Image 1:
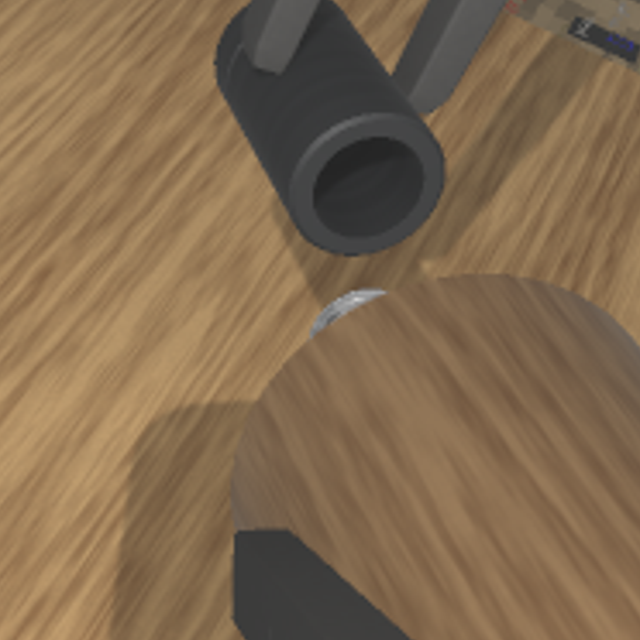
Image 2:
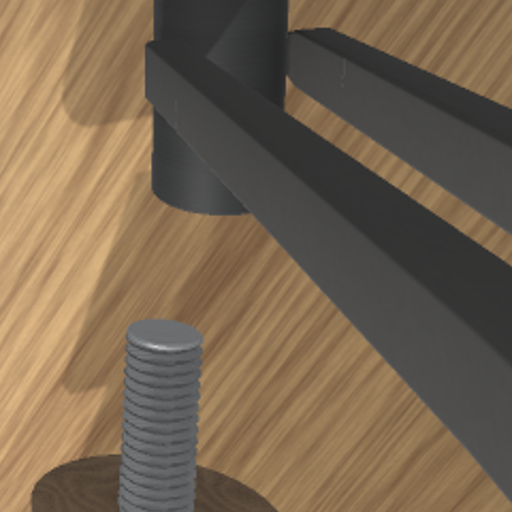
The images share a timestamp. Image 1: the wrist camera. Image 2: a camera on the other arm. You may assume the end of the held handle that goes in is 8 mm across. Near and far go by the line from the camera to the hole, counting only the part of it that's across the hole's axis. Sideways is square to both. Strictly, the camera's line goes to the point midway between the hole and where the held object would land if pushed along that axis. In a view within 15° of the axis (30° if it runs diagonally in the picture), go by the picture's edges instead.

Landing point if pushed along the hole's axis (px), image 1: (302, 231)
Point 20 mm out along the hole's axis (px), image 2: (211, 375)
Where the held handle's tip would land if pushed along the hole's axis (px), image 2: (166, 180)
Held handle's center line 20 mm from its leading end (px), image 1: (439, 463)
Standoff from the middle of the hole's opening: 17 mm
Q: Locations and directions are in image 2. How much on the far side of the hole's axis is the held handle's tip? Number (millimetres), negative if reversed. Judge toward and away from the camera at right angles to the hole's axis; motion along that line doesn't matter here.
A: 3
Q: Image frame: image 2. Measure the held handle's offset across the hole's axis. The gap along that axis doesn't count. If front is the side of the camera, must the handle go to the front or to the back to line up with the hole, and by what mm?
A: To the front, 3 mm.
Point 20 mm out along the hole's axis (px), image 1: (446, 310)
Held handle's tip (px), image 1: (361, 337)
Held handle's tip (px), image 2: (164, 331)
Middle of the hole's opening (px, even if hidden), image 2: (215, 194)
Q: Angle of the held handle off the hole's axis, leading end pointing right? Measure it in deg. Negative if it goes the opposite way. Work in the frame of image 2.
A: 2
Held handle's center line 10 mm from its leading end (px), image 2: (160, 418)
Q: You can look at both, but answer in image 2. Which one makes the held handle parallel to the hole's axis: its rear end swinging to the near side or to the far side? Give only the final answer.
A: Far side
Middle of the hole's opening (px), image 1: (368, 188)
